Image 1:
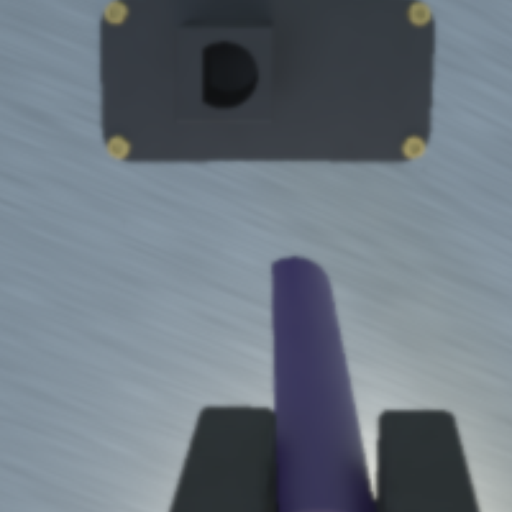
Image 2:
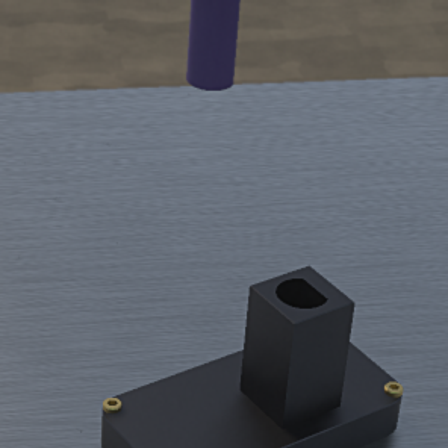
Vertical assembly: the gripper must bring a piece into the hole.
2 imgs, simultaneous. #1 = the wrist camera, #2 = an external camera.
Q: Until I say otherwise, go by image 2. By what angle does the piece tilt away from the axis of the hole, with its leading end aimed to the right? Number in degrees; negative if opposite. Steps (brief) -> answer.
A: Leading end at (210, 79)
20 mm back along its center line: (214, 24)
If it were straight, that would be at (214, 24)
The difference has a component of 0.0 px to the left
At about 3.09 px/mm, that's 0.0 / 3.09 = 0.0 mm
Its rear end leans asin(0.0 / 20) = 0° that way
Answer: 0
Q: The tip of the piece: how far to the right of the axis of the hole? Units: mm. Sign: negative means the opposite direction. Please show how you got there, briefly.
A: Leading end at (210, 79), hole at (302, 293)
Gap along the axis ≈ 68.6 mm
Pushed straight in, it lands at (197, 252)
Its miss has a component of 107.7 px to the left
Scale that way ≈ 2.86 px/mm
Offset = 107.7 / 2.86 = 37.7 mm
Answer: -37.7
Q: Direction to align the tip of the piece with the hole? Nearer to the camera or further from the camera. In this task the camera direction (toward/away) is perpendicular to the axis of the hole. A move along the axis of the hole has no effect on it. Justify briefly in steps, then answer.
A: Leading end at (210, 79), hole at (302, 293)
Gap along the axis ≈ 68.6 mm
Pushed straight in, it lands at (197, 252)
Its miss has a component of 31.0 px further from the camera
Scale that way ≈ 1.59 px/mm
Offset = 31.0 / 1.59 = 19.5 mm
Answer: nearer
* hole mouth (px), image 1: (223, 75)
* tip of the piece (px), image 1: (293, 293)
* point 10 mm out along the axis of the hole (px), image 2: (305, 269)
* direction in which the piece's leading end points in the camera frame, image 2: [-0.06, 0.80, 0.60]
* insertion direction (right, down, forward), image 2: [-0.06, 0.80, 0.60]
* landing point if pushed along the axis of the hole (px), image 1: (287, 214)
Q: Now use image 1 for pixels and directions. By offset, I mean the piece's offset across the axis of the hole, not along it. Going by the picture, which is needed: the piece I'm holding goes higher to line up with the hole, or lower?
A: higher
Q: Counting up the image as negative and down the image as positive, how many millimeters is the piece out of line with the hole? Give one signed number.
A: +39.2 mm
